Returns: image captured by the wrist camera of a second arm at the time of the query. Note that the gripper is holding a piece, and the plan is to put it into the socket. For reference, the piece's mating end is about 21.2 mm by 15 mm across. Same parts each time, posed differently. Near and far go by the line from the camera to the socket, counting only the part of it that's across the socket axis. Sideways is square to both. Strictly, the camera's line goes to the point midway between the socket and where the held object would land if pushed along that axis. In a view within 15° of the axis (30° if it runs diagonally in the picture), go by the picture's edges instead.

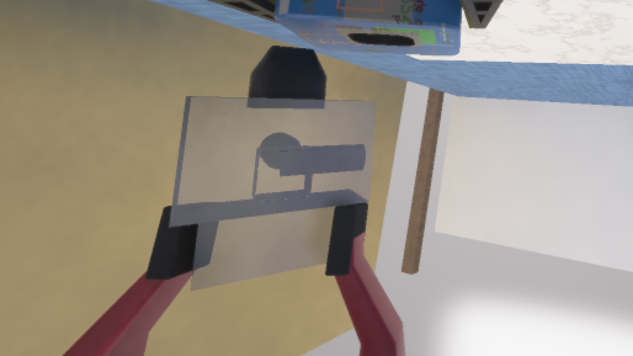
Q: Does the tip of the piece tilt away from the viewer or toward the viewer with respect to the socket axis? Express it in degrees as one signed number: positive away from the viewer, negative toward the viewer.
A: -5
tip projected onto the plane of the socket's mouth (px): (294, 33)

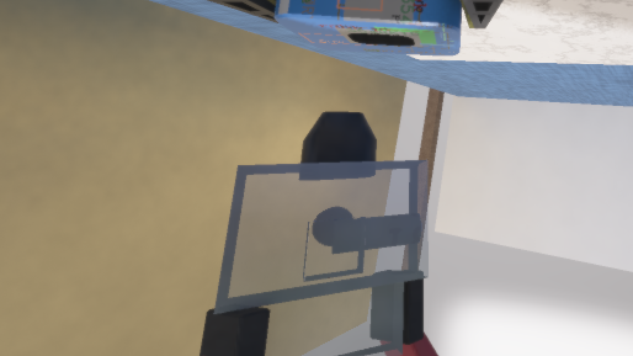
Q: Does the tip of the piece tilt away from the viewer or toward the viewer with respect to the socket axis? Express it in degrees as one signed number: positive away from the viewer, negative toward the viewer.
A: 10
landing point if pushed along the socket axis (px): (351, 36)

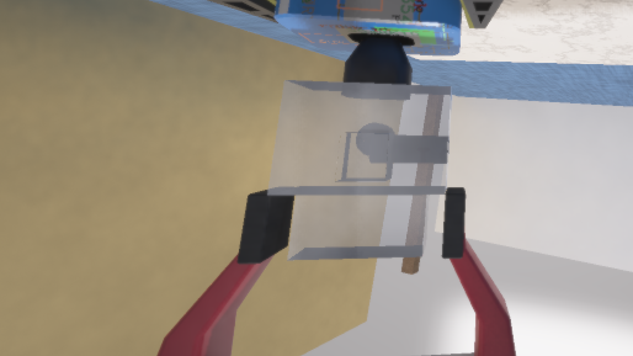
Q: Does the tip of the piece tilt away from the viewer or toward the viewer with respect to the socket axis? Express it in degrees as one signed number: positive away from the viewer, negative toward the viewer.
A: 0
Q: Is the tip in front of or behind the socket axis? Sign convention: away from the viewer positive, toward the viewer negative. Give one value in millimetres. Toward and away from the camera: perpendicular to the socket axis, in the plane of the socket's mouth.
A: 0.0
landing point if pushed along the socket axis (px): (382, 40)

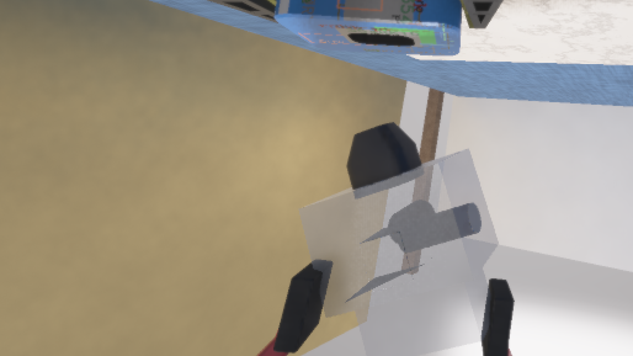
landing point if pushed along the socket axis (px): (382, 40)

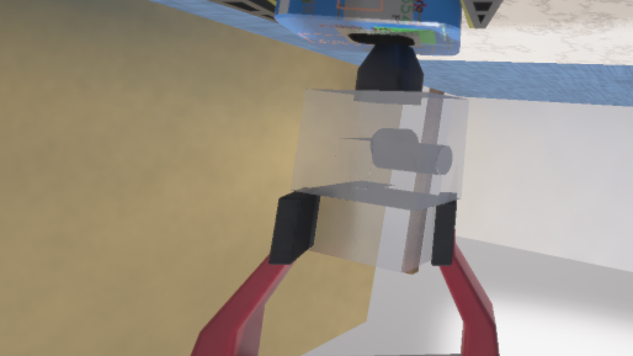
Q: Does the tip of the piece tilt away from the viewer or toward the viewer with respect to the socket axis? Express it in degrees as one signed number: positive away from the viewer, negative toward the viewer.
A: -3
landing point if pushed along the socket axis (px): (394, 40)

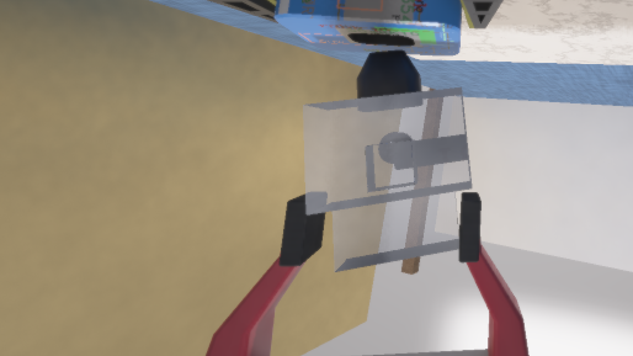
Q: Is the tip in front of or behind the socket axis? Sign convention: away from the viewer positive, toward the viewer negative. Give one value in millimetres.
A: 5.2
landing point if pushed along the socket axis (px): (388, 44)

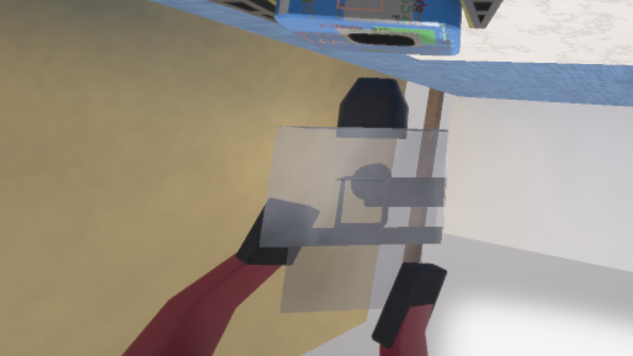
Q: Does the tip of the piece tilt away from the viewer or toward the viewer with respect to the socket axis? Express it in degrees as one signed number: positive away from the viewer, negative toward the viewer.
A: 0
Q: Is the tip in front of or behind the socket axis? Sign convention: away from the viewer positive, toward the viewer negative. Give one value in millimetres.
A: 0.1
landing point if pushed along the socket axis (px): (382, 40)

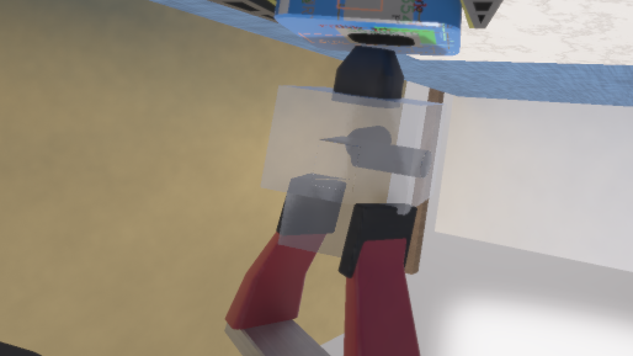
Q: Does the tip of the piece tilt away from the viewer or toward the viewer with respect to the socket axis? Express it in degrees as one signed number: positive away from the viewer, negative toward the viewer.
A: -9
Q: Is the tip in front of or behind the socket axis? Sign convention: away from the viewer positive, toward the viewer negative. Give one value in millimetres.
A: 2.3
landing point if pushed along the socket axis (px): (376, 40)
